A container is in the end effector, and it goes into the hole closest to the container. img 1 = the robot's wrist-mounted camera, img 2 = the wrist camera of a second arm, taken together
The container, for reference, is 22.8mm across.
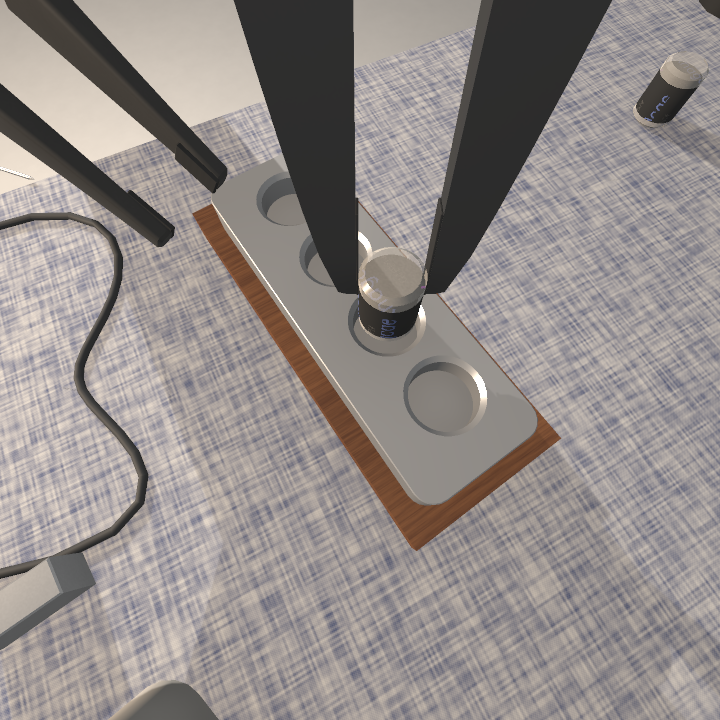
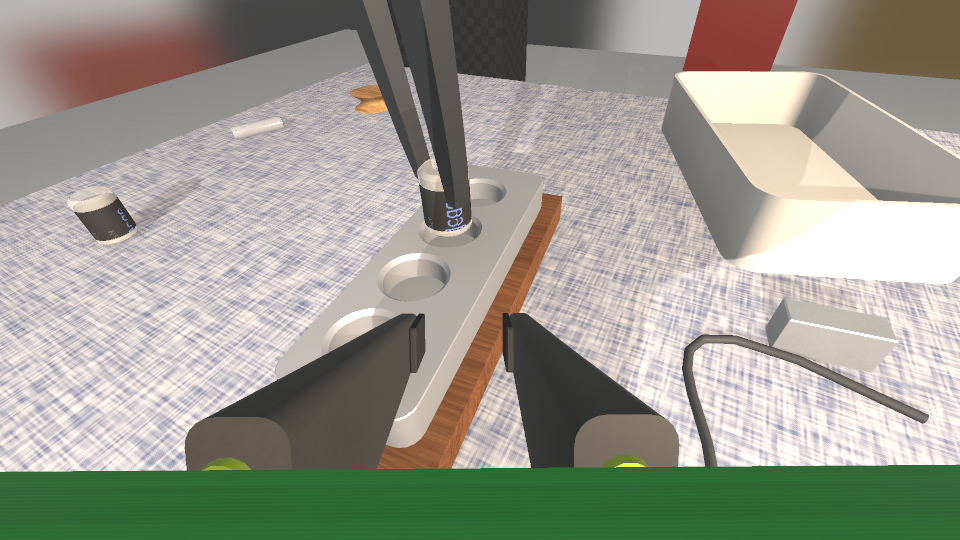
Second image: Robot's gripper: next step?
It's lined up and straight, so push it straight in.
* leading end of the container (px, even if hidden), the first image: (387, 317)
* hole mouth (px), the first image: (386, 320)
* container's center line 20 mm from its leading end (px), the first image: (390, 291)
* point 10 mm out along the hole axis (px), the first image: (388, 308)
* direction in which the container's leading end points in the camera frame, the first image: [0.00, 0.35, 0.94]
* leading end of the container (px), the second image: (449, 226)
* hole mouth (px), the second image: (450, 228)
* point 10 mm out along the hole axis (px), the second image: (448, 211)
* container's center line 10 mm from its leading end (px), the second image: (447, 208)
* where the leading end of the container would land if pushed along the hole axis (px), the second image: (449, 228)
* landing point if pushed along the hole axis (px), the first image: (386, 318)
